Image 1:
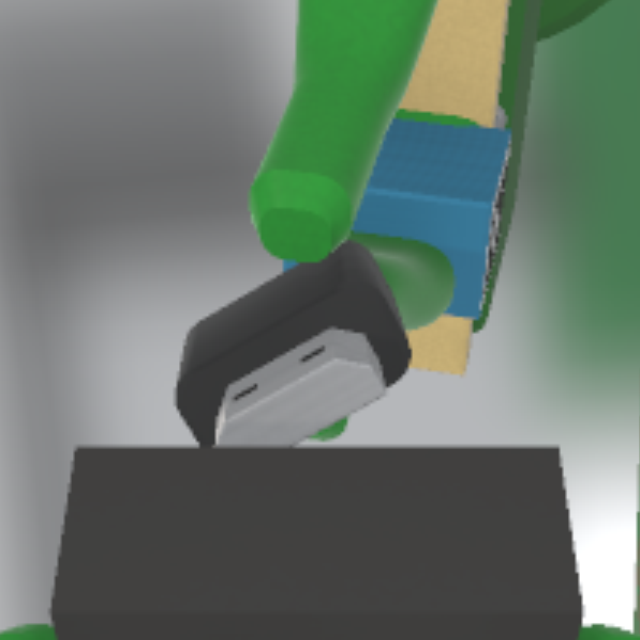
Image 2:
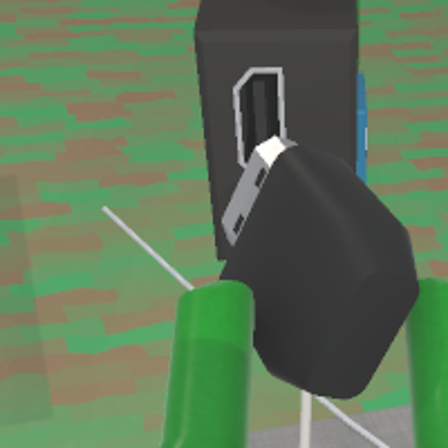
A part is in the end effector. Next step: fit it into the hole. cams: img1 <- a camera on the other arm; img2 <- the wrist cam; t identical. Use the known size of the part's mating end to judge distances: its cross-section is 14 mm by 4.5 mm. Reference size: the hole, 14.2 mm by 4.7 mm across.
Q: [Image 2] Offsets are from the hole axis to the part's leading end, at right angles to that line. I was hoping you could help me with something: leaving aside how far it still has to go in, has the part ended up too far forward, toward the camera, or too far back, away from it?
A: back
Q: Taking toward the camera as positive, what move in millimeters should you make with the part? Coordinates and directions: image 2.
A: 2.9 mm
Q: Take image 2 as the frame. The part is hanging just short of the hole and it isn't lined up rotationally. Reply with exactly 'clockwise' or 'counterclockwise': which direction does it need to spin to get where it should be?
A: counterclockwise
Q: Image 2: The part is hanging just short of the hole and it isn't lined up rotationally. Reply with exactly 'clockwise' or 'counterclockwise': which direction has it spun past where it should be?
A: clockwise
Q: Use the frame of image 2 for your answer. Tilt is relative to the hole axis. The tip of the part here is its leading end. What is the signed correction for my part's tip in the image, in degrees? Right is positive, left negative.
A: 22.5°
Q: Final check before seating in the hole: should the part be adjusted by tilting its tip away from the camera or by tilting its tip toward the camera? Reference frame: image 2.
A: It should be adjusted by tilting its tip 5.2° toward the camera.
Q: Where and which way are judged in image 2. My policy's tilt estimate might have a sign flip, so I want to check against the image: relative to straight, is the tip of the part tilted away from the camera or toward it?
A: The tip is tilted away from the camera.
